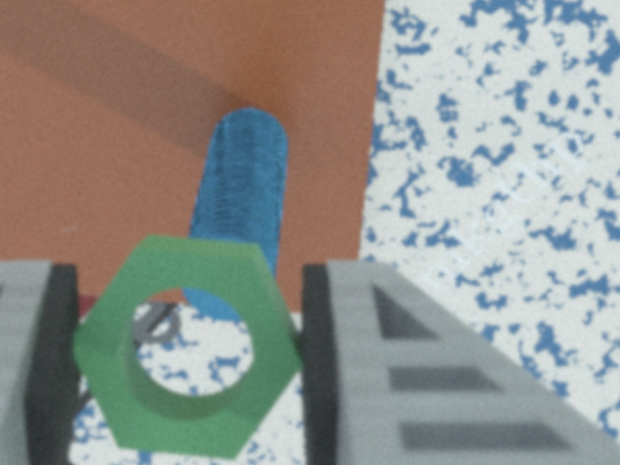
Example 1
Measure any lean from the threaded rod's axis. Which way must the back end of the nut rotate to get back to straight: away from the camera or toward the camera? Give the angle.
Away from the camera, 17°

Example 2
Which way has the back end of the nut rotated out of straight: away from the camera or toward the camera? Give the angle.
Toward the camera, 17°

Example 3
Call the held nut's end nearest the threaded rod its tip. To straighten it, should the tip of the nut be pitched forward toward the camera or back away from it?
The tip should be pitched forward toward the camera.

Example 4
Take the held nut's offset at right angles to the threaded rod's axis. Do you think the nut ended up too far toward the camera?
Yes

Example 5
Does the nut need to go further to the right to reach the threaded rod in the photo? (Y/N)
Y

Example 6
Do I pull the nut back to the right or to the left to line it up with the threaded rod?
right

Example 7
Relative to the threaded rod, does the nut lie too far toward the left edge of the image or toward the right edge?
It lies too far toward the left edge.

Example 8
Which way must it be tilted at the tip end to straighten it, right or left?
left

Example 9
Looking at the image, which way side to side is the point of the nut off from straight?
Right

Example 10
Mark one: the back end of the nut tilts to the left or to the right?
left
